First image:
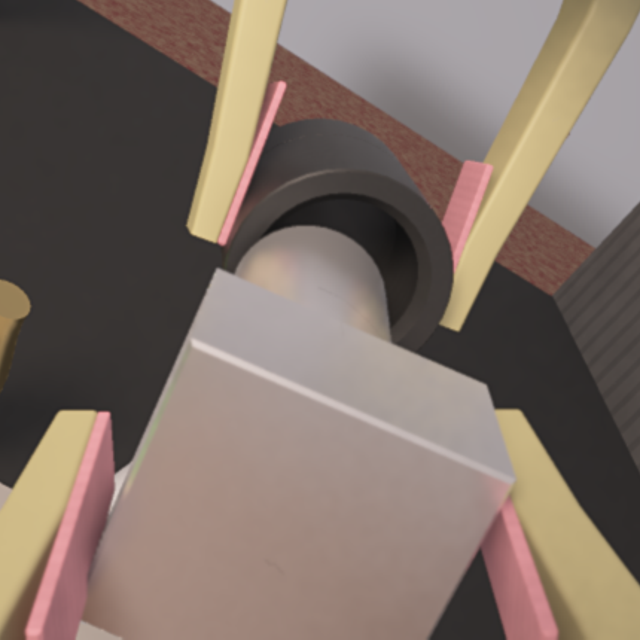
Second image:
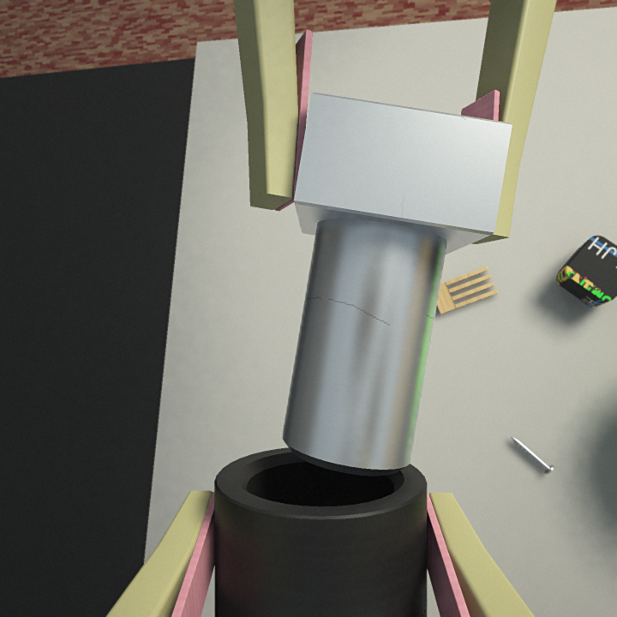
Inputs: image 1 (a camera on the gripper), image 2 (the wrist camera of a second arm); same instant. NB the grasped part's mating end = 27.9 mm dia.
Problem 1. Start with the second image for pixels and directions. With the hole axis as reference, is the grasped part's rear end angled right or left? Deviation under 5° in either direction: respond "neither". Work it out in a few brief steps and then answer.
Tip at (344,455)
50 mm back along its center line: (382,226)
If it were straight, that would be at (344,223)
The difference has a component of 38.2 px right
At about 4.67 px/mm, that's 38.2 / 4.67 = 8.2 mm
Its rear end leans asin(8.2 / 50) = 9° that way, so its tip points left
Final answer: Right

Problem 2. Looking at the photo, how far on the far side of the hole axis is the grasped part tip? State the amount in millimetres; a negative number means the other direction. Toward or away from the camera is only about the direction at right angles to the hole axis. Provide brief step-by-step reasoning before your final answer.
The second image: tip at (344,455), hole at (320,474)
The first image: tip at (308,295), hole at (339,280)
Let g be the gap along the axis, d the offset away from the second image's camera, and s the offset to the right in the second image
s ≈ 5.1 mm
In the second image it looks 3.8 mm out along the axis: 0.95 g + 0.31 d - 0.01 s = 3.8
In the first image it looks -6.4 mm across the axis (right is positive): -0.68 d - 0.73 s = -6.4
Solving: g = 2.8 mm, d = 3.9 mm
Final answer: 3.9

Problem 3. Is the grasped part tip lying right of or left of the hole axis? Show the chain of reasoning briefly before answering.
Tip at (344,455), hole at (320,474)
Gap along the axis ≈ 2.8 mm
Pushed straight in, it lands at (344,468)
Its miss has a component of 24.2 px right
Scale that way ≈ 4.72 px/mm
Offset = 24.2 / 4.72 = 5.1 mm
Final answer: Right

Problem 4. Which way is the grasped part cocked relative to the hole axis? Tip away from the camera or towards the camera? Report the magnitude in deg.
Towards, 1°

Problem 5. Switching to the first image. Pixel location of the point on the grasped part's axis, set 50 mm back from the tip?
(293,452)

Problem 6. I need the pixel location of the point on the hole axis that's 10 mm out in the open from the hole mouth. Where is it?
(348,305)

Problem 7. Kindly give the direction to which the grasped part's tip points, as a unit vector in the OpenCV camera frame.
[0.08, -0.19, 0.98]

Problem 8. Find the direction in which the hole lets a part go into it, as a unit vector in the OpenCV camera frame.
[-0.07, -0.24, 0.97]

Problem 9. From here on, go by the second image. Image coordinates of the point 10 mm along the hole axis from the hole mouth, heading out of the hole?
(320,426)

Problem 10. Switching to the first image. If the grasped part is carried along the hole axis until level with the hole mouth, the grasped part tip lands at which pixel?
(306,288)

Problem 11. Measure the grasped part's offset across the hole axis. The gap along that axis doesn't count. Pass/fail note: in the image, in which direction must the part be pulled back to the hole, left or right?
Right
